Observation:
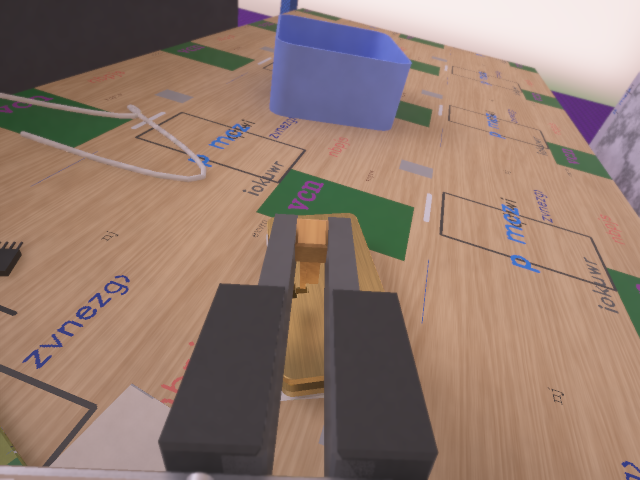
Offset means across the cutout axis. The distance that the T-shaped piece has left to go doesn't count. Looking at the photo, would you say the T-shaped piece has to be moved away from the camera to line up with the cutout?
Yes

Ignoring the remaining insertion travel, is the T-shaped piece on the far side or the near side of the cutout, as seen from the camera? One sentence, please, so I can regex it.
It is on the near side.

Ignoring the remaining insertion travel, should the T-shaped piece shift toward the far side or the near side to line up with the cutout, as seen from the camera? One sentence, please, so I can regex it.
It should shift toward the far side.

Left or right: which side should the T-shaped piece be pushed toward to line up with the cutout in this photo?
left

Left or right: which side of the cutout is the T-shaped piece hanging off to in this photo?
right

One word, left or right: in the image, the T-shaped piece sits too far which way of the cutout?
right

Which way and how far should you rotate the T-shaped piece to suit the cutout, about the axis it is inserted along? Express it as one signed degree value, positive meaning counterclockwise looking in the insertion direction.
+10.4°

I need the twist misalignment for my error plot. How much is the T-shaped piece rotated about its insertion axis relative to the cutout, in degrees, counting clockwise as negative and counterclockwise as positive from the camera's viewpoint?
-10.4°

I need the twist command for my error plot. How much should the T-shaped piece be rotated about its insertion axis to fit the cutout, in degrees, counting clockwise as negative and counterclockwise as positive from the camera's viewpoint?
10.4°

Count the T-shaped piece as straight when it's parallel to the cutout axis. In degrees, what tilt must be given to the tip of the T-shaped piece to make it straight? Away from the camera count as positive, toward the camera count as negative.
-20.1°

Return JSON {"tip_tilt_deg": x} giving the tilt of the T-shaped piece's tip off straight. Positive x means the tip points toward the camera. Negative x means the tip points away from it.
{"tip_tilt_deg": -20.1}
